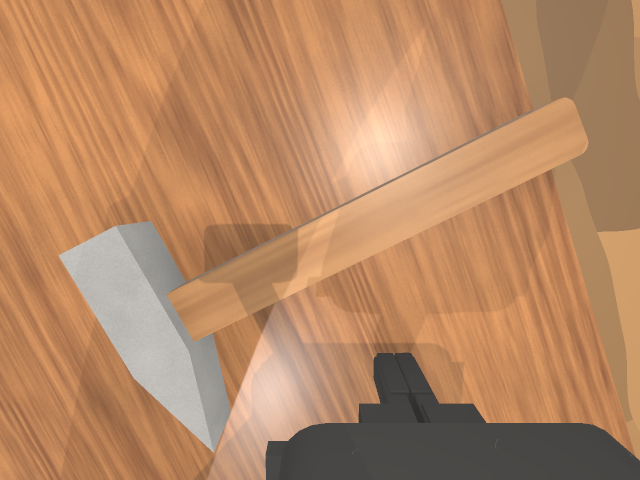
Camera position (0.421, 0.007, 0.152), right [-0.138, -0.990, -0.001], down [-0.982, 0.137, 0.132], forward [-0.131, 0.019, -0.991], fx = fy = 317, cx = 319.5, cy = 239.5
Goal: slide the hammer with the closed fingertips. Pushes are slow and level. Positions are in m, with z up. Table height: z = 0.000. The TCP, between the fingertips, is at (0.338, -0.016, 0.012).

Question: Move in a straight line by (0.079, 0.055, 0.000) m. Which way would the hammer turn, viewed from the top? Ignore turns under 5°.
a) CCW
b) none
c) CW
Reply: a
